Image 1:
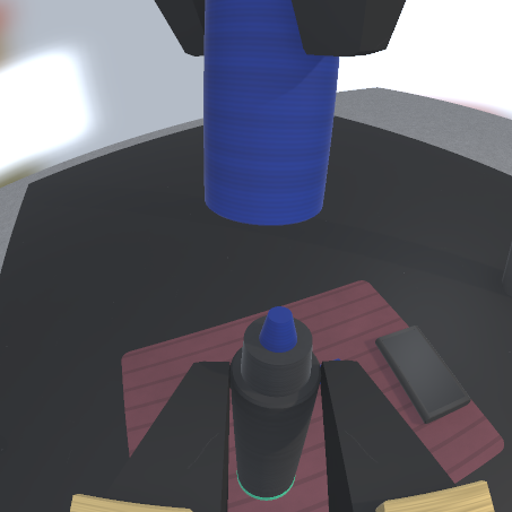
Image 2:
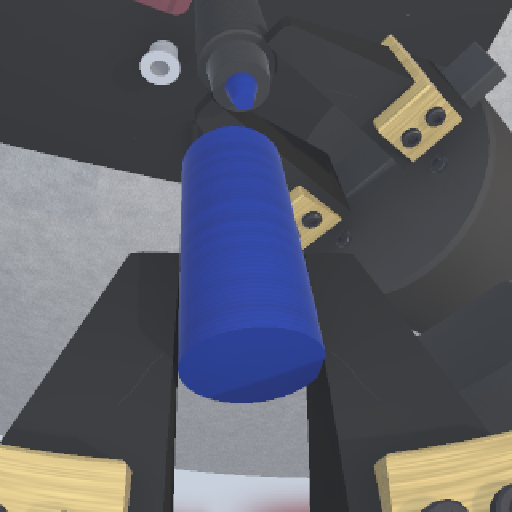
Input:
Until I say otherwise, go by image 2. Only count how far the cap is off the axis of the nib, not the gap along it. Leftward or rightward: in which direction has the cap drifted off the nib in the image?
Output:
Leftward
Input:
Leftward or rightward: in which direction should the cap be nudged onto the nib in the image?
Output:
Rightward
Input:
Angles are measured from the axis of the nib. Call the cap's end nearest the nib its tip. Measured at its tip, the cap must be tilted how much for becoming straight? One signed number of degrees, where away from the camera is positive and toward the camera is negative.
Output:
-3°
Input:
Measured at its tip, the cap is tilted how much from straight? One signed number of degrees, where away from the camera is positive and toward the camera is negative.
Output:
+3°
